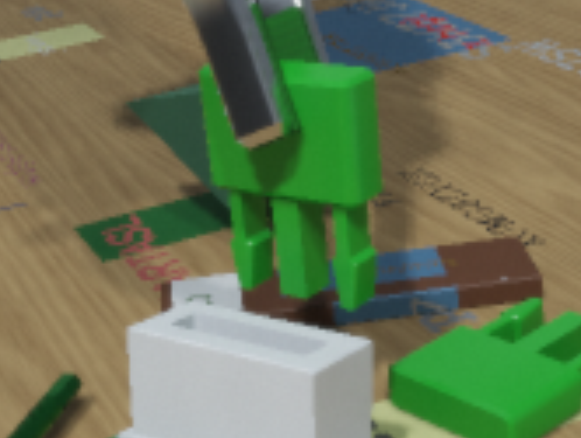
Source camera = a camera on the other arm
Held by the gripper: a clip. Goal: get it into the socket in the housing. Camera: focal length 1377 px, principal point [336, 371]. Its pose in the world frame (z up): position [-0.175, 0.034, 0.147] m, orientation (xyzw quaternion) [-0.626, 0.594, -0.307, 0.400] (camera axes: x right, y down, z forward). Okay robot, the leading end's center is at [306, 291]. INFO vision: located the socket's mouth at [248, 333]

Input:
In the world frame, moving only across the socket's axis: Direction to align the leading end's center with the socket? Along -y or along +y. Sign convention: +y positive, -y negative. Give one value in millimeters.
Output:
8.1

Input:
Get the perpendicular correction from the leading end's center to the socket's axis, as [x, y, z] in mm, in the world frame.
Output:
[-16.5, 8.1, 3.2]

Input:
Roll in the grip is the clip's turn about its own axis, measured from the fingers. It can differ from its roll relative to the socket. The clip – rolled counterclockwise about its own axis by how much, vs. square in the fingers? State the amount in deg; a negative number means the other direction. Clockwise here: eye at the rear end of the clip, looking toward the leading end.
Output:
-10.1

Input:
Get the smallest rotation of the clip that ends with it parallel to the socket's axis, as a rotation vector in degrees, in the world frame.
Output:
[4, 6, 0]

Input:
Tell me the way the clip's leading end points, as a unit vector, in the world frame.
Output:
[-0.06, 0.00, -1.00]

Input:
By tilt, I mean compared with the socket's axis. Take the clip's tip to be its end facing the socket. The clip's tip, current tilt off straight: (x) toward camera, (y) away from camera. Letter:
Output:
y

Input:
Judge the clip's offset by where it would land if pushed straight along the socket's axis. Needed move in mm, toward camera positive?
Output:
15.3 mm

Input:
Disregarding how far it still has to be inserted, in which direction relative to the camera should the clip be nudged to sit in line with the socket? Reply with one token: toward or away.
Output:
toward

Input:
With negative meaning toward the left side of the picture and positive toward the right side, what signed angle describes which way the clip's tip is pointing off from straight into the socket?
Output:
+5.0°

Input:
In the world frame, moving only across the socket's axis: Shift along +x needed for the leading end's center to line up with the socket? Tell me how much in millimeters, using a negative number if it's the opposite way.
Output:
-16.5

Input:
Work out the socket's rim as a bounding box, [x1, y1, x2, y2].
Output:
[168, 312, 331, 356]

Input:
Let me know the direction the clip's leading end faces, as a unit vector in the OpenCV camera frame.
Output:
[0.08, 0.89, 0.44]

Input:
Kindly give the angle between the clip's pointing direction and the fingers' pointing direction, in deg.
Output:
25.6 degrees

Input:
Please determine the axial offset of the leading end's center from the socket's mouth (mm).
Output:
2.9 mm

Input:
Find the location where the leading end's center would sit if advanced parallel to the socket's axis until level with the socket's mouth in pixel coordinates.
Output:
[306, 305]

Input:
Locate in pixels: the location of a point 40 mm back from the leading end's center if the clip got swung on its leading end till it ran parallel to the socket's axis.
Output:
[304, 77]
